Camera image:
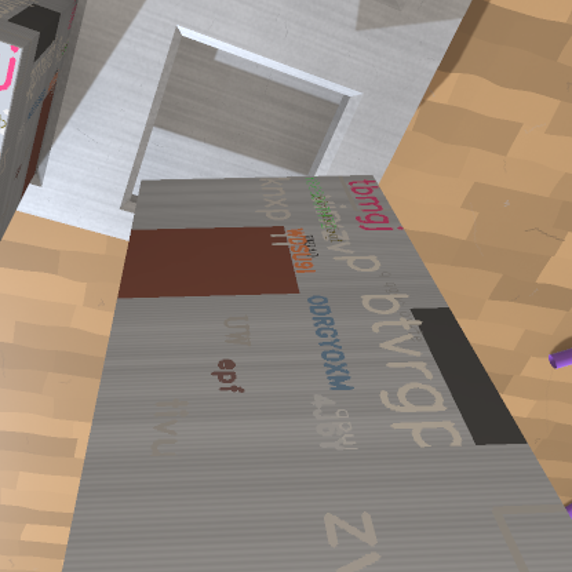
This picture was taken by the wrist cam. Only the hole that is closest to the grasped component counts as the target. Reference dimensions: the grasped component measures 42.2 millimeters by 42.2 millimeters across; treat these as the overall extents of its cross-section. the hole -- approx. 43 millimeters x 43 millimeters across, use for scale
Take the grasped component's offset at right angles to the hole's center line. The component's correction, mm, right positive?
4 mm
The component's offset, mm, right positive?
-4 mm
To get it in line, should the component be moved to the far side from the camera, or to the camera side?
To the camera side, 11 mm.
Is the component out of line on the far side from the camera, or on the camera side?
On the far side from the camera, 11 mm.
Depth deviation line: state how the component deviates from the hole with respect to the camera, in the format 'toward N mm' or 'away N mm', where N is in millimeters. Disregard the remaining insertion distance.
away 11 mm
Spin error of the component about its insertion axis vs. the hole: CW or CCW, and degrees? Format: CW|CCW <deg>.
CCW 21
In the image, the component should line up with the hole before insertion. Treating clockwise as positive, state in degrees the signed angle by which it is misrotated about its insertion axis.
-21°
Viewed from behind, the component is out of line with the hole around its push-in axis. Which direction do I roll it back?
Clockwise
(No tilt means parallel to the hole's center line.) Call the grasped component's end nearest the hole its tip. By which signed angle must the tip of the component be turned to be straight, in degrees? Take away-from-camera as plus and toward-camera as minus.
+2°
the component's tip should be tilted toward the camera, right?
no
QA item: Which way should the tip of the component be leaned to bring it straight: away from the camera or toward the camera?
The tip should be leaned 2° away from the camera.
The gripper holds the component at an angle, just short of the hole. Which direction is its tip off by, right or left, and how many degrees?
Right, 4 degrees
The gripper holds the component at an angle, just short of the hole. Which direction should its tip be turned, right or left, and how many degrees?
Left, 4 degrees
